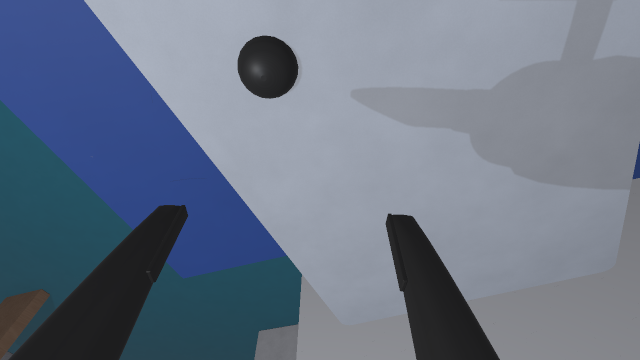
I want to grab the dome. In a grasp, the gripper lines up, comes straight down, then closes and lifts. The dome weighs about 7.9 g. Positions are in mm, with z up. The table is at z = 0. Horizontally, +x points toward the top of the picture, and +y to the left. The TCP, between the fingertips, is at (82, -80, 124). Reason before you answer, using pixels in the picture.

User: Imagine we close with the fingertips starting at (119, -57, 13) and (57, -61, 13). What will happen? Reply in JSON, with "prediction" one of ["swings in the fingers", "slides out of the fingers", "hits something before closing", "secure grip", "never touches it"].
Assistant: Open fingertips: (259, 11) and (277, 120)
Their height above the table: 13 mm
Way in: clear.
The fingers overlap it by 5 mm from their tips.
They meet a corner or a slope.
That's too steep for friction to hold.
Answer: {"prediction": "slides out of the fingers"}
